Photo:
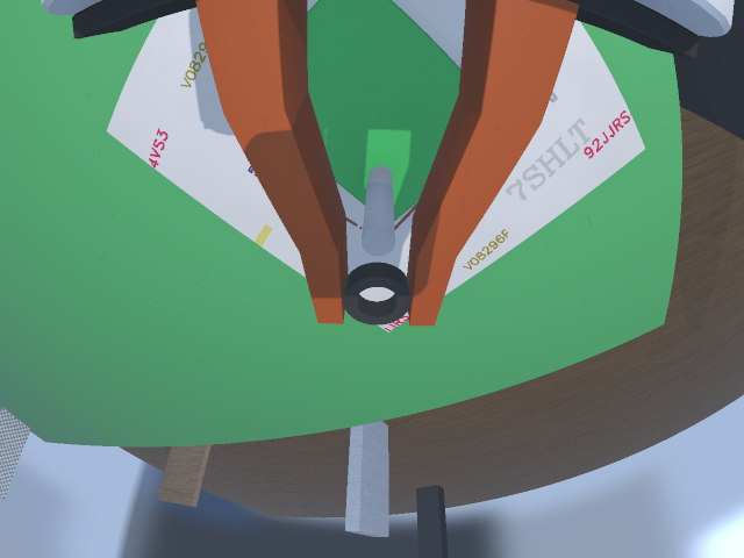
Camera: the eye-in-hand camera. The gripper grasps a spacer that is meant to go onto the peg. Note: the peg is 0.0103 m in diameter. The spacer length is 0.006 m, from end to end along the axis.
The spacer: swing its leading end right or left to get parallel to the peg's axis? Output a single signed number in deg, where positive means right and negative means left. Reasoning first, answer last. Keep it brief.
Leading end at (376, 287)
10 mm back along its center line: (377, 314)
If it were straight, that would be at (376, 314)
The difference has a component of 1.1 px right
At about 4.08 px/mm, that's 1.1 / 4.08 = 0.3 mm
Its rear end leans asin(0.3 / 10) = 2° that way, so its leading end points left
=> 2
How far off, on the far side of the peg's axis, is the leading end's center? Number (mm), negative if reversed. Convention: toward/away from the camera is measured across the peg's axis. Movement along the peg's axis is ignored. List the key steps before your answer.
Leading end at (376, 287), peg at (378, 242)
Gap along the axis ≈ 18.1 mm
Pushed straight on, it lands at (378, 247)
Its miss has a component of 4.8 px away from the camera
Scale that way ≈ 2.67 px/mm
Offset = 4.8 / 2.67 = 1.8 mm
=> 1.8
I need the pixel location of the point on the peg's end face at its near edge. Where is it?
(378, 228)
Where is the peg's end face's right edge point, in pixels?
(395, 243)
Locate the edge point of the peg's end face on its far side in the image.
(377, 256)
